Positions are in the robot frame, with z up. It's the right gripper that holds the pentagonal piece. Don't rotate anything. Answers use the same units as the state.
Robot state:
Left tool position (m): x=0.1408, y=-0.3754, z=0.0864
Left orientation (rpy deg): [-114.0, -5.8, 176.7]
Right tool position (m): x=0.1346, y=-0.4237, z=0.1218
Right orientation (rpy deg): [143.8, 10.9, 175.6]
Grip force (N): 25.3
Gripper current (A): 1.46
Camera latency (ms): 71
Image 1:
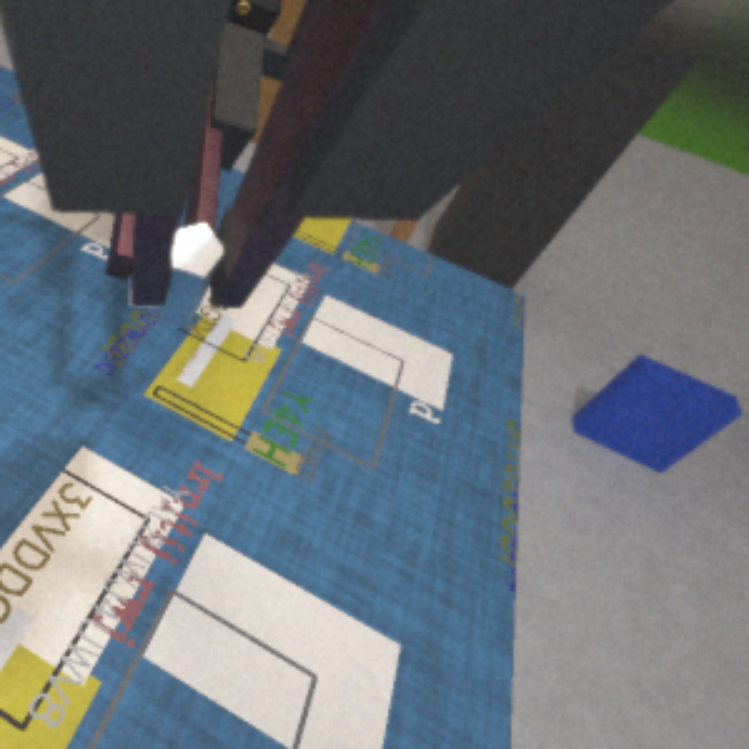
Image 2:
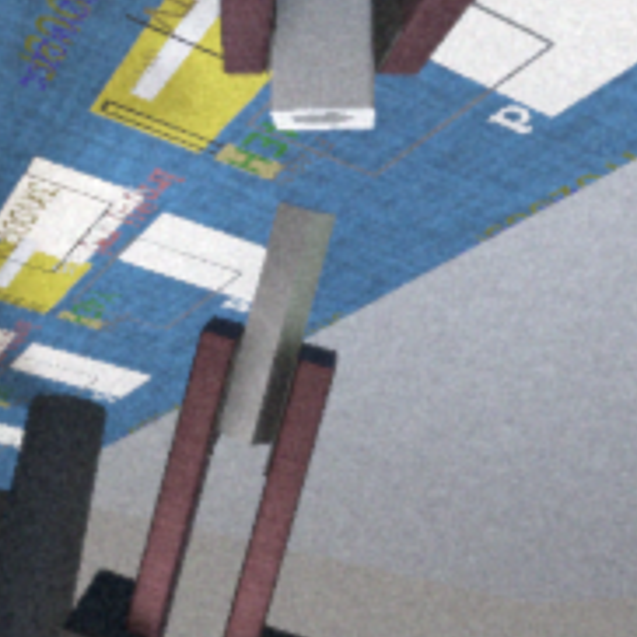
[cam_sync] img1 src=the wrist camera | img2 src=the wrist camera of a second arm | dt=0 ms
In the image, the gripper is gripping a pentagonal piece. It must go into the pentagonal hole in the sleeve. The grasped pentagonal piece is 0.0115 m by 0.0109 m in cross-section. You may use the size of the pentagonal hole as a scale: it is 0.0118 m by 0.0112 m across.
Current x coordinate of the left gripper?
0.1408
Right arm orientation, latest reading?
[143.8, 10.9, 175.6]
